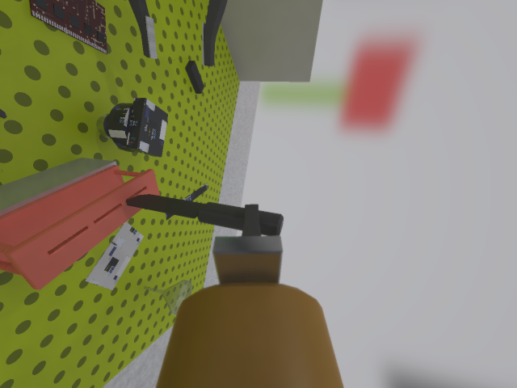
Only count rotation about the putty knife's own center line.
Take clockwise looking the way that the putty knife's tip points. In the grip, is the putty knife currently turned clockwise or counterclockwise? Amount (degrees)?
15.2° clockwise

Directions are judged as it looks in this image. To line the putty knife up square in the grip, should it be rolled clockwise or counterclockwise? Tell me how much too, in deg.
15.2° counterclockwise

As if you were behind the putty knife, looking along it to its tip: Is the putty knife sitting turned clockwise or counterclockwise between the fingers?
clockwise
